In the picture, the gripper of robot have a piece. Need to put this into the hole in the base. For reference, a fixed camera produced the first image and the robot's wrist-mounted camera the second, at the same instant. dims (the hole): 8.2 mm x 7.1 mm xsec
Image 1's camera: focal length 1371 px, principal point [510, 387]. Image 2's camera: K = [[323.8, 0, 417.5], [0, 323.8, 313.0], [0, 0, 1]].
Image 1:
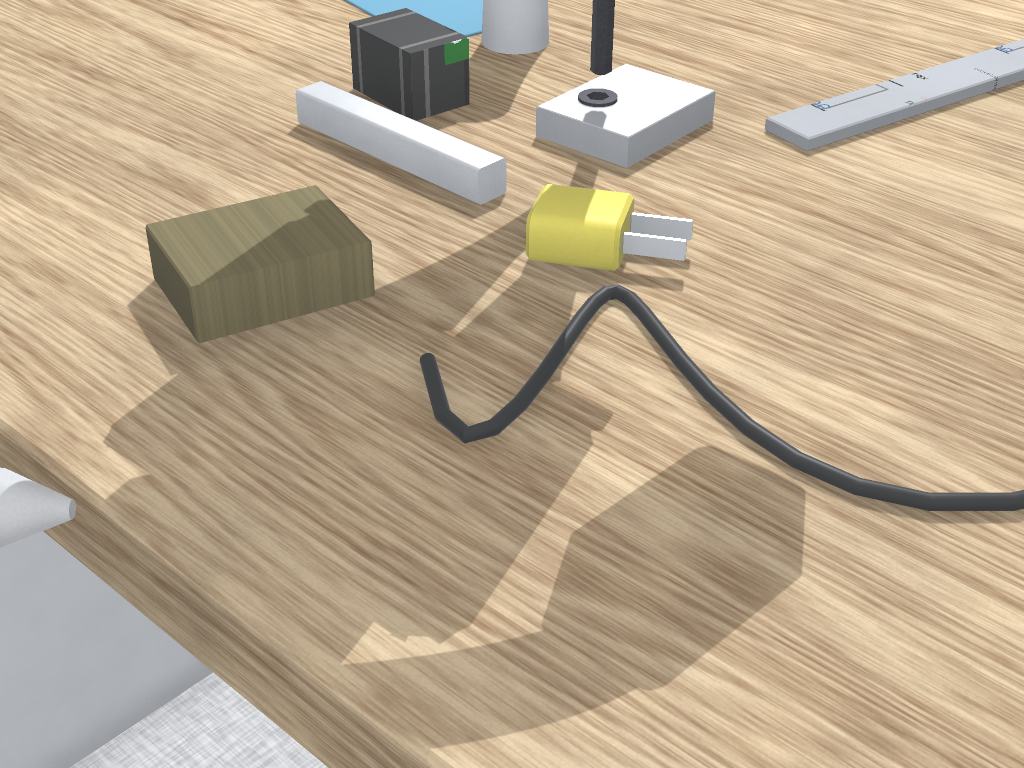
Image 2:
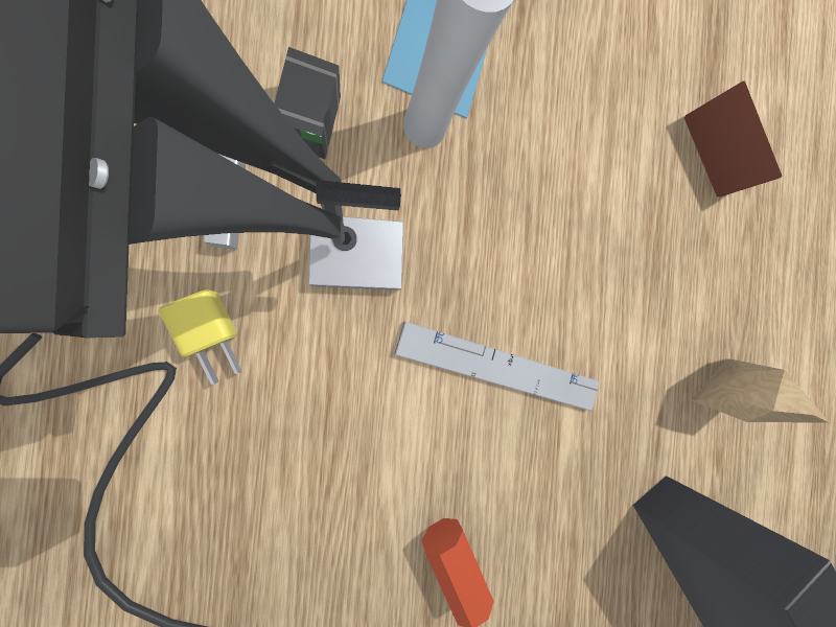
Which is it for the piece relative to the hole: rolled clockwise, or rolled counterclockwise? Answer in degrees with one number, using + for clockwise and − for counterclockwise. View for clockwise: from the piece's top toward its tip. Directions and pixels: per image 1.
0

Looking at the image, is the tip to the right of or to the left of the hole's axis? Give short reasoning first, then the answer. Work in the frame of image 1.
Tip at [600, 71], hole at [597, 95]
Gap along the axis ≈ 10.6 mm
Pushed straight in, it lands at [599, 100]
Its miss has a component of 1.9 px right
Scale that way ≈ 2.86 px/mm
Offset = 1.9 / 2.86 = 0.7 mm
Answer: Right

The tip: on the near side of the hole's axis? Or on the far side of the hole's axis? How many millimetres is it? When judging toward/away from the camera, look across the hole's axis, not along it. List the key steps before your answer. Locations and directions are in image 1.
Image 1: tip at [600, 71], hole at [597, 95]
Image 2: tip at [337, 239], hole at [344, 238]
Let g be the gap along the axis, d the offset away from image 1's camera, and s the offset to the right in image 1
s ≈ 0.7 mm
In image 1 it looks 8.1 mm out along the axis: 0.92 g + 0.38 d = 8.1
In image 2 it looks -3.5 mm across the axis (right is positive): 0.88 d + 0.48 s = -3.5
Solving: g = 10.6 mm, d = -4.4 mm
Answer: 4.4 mm to the near side
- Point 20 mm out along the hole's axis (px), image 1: [600, 40]
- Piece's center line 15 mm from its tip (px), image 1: [602, 29]
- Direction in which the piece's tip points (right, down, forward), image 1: [0.00, 0.82, 0.57]
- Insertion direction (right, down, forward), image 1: [0.00, 0.82, 0.57]
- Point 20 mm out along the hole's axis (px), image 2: [343, 229]
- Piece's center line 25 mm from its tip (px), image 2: [335, 226]
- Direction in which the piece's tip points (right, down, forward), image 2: [-0.20, 0.00, 0.98]
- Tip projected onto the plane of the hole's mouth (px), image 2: [338, 243]

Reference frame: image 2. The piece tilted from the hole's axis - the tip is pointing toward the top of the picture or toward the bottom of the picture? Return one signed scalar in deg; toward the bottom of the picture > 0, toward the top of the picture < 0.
0
